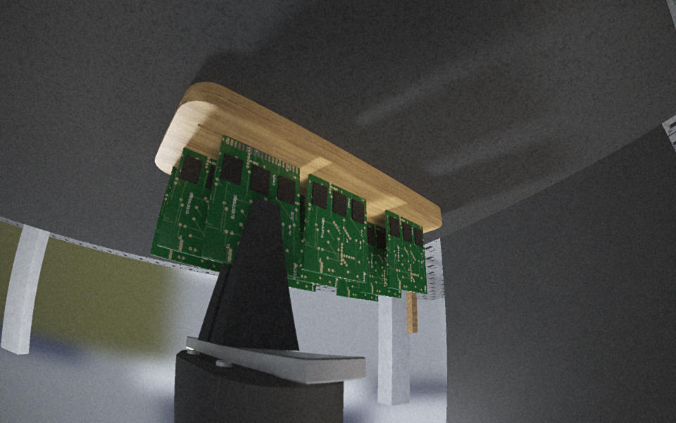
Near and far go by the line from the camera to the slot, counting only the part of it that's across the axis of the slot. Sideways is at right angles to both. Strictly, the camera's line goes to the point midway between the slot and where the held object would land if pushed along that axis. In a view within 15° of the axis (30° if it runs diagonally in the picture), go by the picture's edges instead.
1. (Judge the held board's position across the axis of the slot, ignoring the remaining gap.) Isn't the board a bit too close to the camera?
No
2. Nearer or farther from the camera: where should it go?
nearer
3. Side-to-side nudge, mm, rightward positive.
-11.7 mm
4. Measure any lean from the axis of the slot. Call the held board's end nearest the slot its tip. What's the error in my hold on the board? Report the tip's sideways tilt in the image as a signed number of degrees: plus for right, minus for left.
-3°
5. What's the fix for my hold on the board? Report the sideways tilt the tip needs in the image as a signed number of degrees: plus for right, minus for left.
3°
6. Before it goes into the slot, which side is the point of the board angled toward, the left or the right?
It's angled toward the left.
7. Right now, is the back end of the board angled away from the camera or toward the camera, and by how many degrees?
Toward the camera, 5 degrees
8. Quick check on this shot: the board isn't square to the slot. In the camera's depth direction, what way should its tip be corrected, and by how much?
Toward the camera, 5°
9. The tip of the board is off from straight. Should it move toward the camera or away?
toward
